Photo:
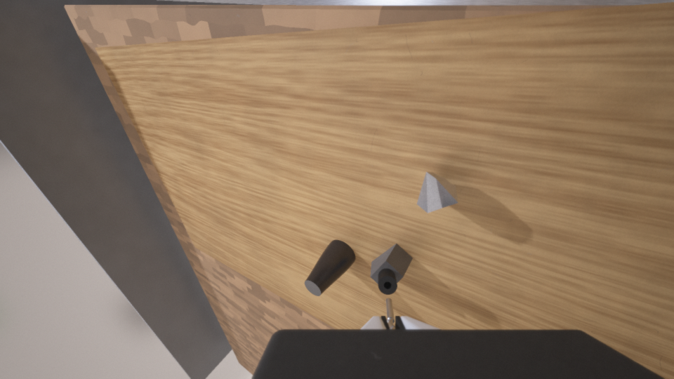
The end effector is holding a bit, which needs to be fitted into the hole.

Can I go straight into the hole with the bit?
Yes. It's lined up and straight, so guide it straight in.
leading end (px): (388, 300)
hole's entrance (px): (387, 285)
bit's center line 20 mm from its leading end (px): (390, 317)
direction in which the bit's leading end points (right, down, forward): [0.14, -0.02, 0.99]
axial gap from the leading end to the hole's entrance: 24.1 mm
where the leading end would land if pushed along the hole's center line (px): (387, 285)
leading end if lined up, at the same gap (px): (389, 300)
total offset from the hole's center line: 0.3 mm
